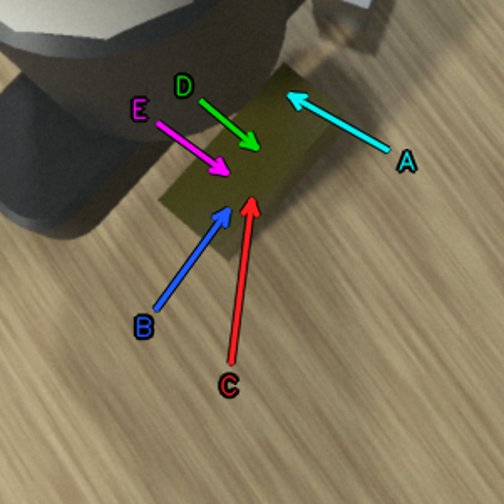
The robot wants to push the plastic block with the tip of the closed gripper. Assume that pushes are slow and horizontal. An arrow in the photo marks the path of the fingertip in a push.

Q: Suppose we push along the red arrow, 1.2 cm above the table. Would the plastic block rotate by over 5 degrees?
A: Yes.
